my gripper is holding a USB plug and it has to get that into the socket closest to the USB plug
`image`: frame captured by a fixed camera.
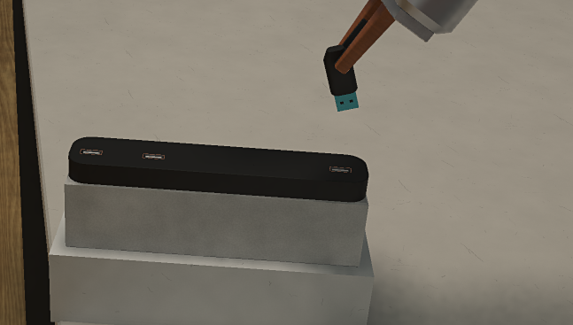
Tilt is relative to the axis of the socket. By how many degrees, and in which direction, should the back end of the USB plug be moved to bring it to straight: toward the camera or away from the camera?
14°, away from the camera
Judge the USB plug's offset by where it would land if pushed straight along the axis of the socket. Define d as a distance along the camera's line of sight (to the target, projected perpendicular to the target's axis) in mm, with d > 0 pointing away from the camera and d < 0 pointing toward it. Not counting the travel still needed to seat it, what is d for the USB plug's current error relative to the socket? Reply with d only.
-9.0
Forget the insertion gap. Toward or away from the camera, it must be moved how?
Away from the camera
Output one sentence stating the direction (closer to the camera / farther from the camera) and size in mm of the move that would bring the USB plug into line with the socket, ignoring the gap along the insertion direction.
Move it 9.0 mm farther from the camera.
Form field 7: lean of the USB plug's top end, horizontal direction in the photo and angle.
Left, 16°
